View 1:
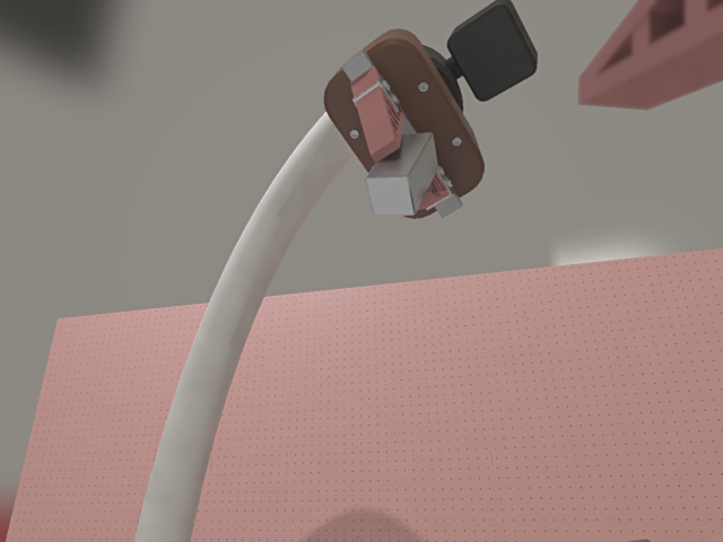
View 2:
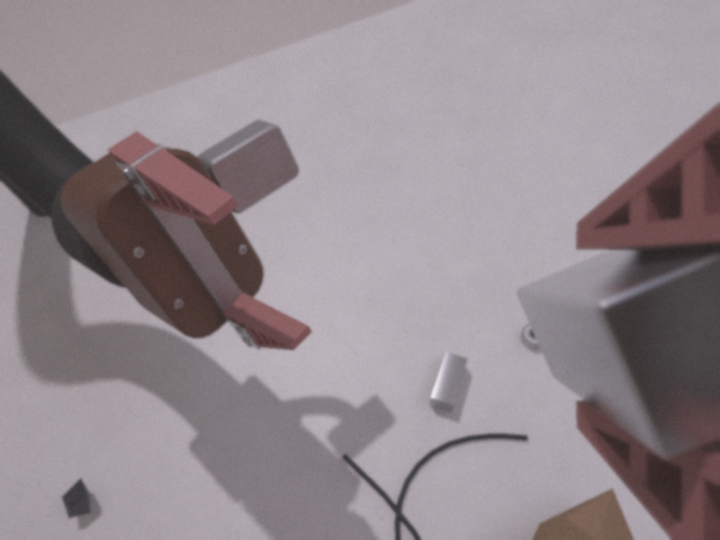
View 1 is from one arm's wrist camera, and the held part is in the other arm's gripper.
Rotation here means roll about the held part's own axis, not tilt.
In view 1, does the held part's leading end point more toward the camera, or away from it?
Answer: toward
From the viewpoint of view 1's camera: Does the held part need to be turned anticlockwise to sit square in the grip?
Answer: yes
